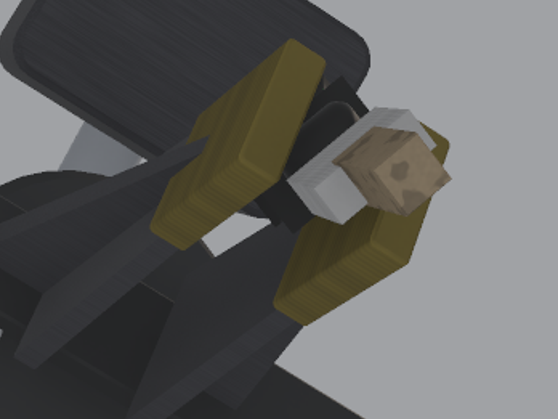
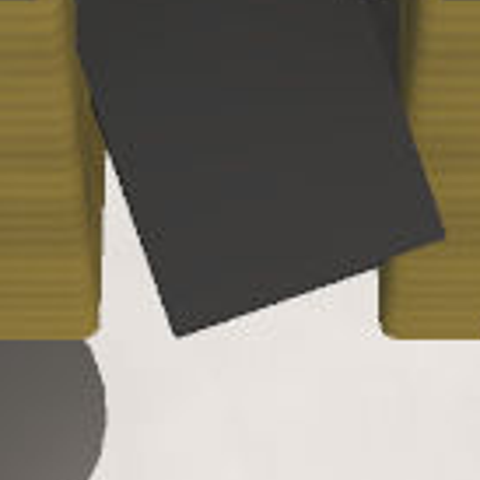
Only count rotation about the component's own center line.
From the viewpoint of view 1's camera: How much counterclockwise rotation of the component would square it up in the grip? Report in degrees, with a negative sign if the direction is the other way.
20
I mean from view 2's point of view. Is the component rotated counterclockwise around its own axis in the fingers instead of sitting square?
yes
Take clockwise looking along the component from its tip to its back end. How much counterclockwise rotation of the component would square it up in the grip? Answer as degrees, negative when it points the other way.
20
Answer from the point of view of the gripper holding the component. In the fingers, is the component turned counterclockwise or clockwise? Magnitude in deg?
counterclockwise, 20°
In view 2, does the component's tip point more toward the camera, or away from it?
away
